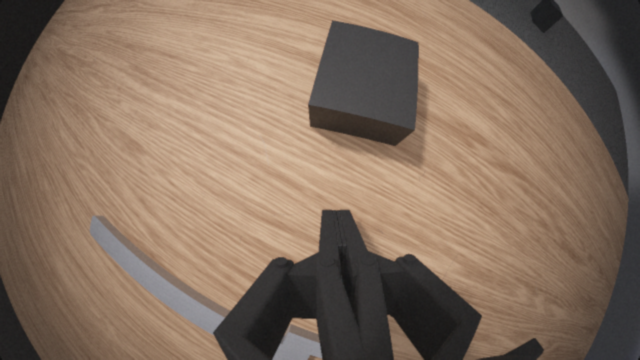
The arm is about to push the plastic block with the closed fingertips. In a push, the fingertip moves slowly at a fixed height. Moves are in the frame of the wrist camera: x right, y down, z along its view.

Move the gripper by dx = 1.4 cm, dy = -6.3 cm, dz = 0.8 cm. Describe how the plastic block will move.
It slides along with almost no turn.

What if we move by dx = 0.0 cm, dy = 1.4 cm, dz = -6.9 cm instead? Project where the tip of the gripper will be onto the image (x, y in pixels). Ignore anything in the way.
(350, 329)

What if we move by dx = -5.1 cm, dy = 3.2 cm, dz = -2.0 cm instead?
(236, 294)
